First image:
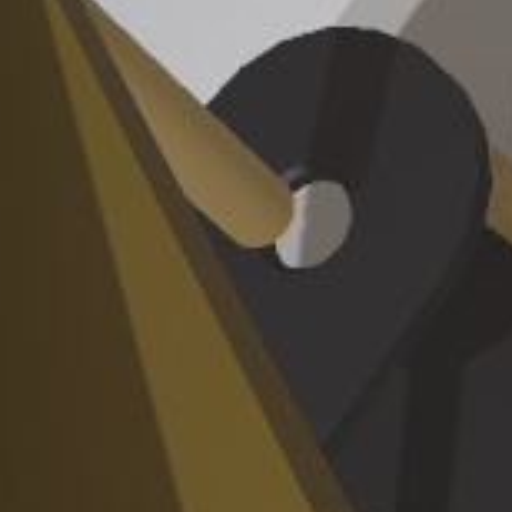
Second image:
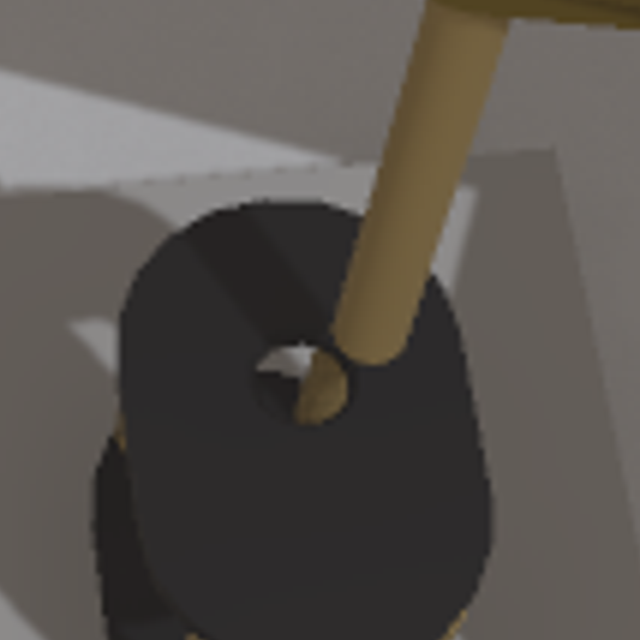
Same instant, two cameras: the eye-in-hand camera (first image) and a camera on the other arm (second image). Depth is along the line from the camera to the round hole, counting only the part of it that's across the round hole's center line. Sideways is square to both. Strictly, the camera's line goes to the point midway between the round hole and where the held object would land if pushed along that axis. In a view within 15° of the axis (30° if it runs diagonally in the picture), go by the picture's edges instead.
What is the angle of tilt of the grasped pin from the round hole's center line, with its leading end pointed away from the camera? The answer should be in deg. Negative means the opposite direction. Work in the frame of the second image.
-5
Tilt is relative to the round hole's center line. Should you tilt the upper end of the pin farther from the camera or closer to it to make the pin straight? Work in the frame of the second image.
closer
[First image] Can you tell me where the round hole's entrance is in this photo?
(302, 217)
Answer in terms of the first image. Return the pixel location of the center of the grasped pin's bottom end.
(262, 213)
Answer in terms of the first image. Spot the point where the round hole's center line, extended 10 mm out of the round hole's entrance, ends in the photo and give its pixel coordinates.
(233, 169)
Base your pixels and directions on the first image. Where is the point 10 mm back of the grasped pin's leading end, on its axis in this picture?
(198, 155)
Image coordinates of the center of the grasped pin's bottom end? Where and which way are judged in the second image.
(369, 334)
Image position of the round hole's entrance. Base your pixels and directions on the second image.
(303, 376)
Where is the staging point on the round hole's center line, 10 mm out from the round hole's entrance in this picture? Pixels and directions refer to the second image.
(320, 316)
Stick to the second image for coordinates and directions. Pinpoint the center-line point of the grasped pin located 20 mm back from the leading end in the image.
(417, 179)
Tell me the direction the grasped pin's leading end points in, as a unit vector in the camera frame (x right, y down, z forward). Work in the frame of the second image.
[-0.02, 0.45, 0.89]
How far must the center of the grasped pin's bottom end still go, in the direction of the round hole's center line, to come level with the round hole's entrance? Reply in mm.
8.9 mm
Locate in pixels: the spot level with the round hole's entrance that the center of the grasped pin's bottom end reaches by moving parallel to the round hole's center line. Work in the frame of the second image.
(351, 387)
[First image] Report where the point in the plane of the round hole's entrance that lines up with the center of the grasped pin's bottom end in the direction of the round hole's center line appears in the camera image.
(324, 256)
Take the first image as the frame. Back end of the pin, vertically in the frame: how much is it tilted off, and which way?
5°, up
